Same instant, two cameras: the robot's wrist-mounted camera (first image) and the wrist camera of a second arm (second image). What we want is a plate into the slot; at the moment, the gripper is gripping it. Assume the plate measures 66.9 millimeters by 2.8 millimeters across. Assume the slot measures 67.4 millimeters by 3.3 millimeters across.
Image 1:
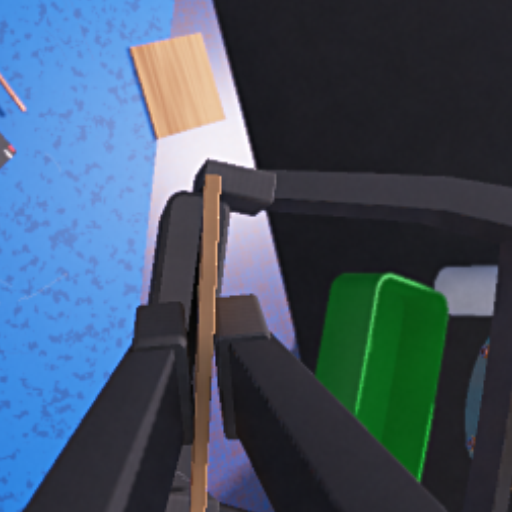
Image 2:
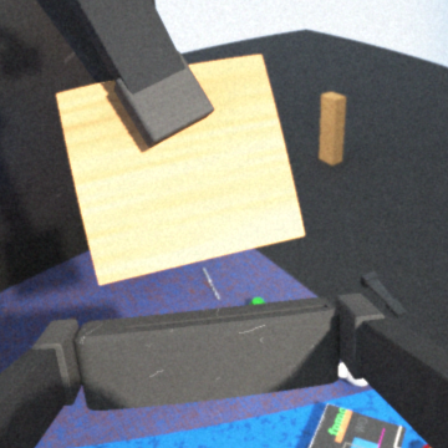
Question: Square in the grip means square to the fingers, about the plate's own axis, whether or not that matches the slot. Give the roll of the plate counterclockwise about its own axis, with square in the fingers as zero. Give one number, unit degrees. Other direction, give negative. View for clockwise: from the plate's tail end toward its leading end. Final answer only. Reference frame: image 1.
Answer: -8
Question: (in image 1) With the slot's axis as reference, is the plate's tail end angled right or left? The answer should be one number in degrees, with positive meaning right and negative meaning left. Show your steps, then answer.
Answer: Leading end at [201, 335]
50 mm back along its center line: [204, 353]
If it were straight, that would be at [237, 324]
The difference has a component of 32.6 px left
At about 5.04 px/mm, that's 32.6 / 5.04 = 6.5 mm
Its tail end leans asin(6.5 / 50) = 7° that way, so its leading end points right
So: -7
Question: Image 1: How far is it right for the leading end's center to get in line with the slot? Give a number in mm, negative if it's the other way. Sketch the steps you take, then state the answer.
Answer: Leading end at [201, 335], slot at [194, 318]
Gap along the axis ≈ 19.7 mm
Pushed straight in, it lands at [192, 338]
Its miss has a component of 2.6 px left
Scale that way ≈ 3.47 px/mm
Offset = 2.6 / 3.47 = 0.7 mm
So: +0.7
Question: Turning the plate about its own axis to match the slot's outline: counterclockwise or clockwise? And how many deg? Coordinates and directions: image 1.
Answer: 5 degrees clockwise
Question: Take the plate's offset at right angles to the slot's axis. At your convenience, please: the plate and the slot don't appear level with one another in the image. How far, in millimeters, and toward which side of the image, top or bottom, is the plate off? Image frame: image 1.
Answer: Toward the bottom, 5.9 mm
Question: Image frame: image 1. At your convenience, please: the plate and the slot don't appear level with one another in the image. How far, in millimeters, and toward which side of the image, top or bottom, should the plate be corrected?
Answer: Toward the top, 5.9 mm
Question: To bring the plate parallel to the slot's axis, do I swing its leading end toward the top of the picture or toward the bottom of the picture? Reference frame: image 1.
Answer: Down
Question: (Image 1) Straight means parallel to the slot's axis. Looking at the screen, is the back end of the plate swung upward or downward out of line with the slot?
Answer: downward
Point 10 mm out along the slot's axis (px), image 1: [199, 315]
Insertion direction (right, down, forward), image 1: [-0.14, 0.13, 0.98]
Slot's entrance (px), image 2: [227, 317]
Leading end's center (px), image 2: [204, 259]
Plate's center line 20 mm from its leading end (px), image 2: [189, 196]
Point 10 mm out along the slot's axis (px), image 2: [225, 287]
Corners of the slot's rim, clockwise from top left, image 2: [124, 326], [325, 304], [328, 306], [123, 329]
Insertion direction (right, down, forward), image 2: [0.09, 0.96, 0.25]
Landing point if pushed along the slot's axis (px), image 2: [209, 319]
